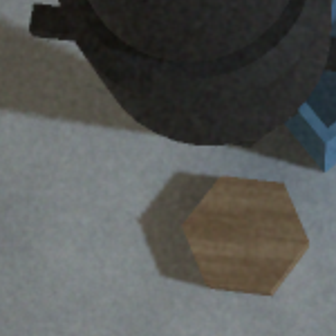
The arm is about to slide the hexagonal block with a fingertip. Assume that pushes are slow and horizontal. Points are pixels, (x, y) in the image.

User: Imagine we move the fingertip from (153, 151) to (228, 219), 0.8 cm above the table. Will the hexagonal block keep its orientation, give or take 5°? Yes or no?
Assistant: Yes
